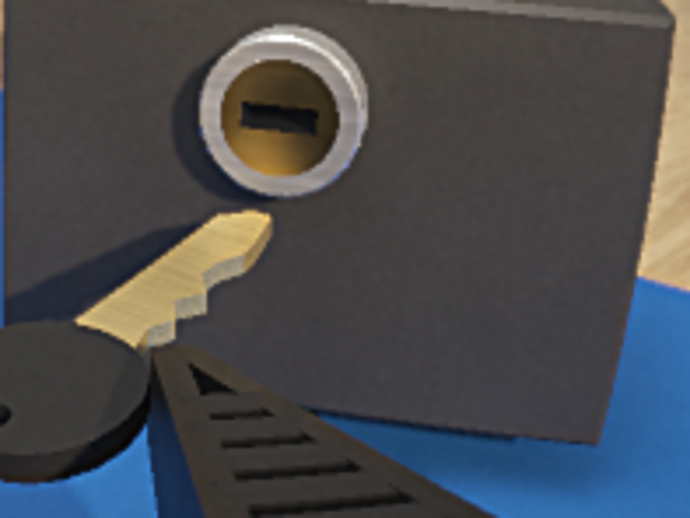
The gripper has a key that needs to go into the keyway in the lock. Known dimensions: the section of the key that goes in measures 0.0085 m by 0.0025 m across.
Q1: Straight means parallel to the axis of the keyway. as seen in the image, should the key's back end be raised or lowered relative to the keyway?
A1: it should be raised.

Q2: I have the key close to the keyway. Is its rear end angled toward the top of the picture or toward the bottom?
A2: Bottom

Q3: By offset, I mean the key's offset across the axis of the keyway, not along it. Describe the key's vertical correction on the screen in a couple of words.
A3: Move it up

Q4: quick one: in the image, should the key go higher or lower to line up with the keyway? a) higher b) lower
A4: a

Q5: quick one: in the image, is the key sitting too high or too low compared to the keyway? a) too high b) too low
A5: b

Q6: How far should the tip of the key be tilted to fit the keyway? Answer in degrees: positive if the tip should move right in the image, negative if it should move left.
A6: -20°

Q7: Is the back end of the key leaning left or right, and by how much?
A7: Left, 20°
